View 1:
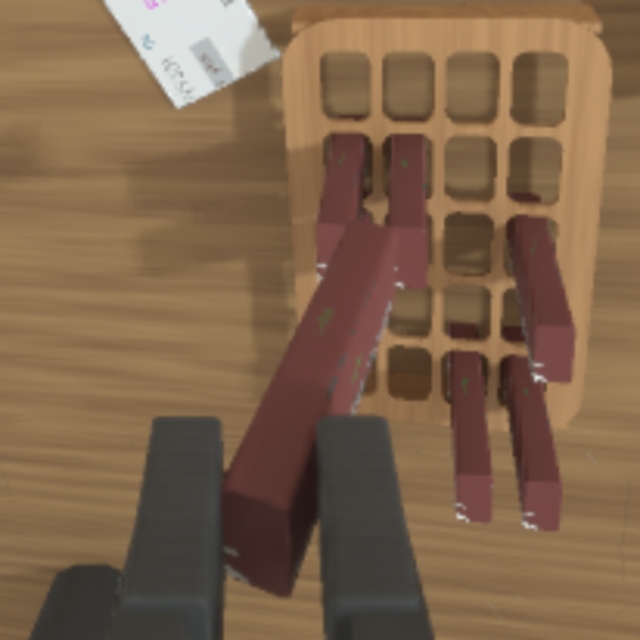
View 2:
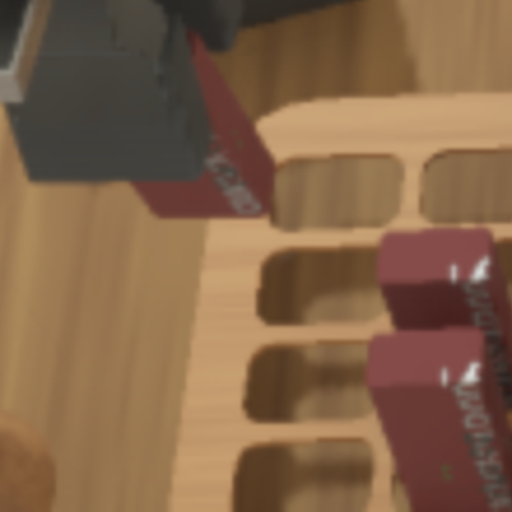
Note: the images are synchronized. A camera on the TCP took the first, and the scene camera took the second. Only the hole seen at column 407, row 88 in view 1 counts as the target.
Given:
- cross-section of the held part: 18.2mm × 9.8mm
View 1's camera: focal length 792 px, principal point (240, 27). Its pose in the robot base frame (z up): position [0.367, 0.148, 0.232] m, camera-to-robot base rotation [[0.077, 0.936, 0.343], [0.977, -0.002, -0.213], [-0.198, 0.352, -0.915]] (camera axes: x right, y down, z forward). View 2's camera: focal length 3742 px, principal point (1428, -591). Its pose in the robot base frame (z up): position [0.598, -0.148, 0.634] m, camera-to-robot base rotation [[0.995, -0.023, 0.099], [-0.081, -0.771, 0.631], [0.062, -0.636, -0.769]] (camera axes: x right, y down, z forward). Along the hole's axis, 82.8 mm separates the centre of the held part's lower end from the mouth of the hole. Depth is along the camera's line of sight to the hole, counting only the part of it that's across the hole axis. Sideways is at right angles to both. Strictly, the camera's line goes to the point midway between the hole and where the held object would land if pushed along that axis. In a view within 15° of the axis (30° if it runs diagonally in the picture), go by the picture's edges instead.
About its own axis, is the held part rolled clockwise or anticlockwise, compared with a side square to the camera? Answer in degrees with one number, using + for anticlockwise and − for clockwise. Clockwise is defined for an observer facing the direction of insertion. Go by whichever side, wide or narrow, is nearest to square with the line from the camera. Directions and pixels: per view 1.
17

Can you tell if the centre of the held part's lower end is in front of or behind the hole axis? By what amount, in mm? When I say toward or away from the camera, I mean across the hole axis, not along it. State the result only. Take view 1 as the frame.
in front, 0.6 mm

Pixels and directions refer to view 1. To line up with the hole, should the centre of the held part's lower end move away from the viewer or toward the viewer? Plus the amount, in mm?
away, 0.6 mm

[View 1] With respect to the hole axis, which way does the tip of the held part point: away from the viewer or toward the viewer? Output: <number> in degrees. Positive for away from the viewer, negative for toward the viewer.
-1

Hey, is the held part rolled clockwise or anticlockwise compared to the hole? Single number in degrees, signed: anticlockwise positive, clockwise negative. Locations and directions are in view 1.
-2

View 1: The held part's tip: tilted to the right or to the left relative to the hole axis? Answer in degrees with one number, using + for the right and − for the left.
12

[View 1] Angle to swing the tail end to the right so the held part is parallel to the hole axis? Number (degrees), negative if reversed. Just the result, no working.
12
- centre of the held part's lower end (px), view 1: (372, 260)
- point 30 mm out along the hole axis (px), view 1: (407, 137)
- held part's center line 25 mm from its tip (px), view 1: (335, 349)
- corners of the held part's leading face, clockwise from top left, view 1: (348, 217), (397, 227), (395, 303), (347, 291)
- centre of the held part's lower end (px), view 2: (214, 187)
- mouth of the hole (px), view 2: (314, 381)
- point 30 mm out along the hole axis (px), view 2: (284, 302)
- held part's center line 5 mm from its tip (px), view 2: (208, 178)
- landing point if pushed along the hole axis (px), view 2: (304, 416)
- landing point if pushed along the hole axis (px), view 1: (385, 85)

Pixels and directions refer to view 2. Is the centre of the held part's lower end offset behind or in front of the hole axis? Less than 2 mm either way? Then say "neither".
in front

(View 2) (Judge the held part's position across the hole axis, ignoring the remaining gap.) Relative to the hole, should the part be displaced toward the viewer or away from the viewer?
Away from the viewer
